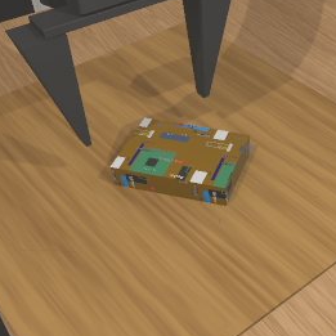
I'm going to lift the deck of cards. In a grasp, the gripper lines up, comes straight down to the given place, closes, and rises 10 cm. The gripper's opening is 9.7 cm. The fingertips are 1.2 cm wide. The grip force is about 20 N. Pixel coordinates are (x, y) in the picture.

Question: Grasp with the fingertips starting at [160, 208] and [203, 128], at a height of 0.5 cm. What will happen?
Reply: It's held firmly, and lifts cleanly.
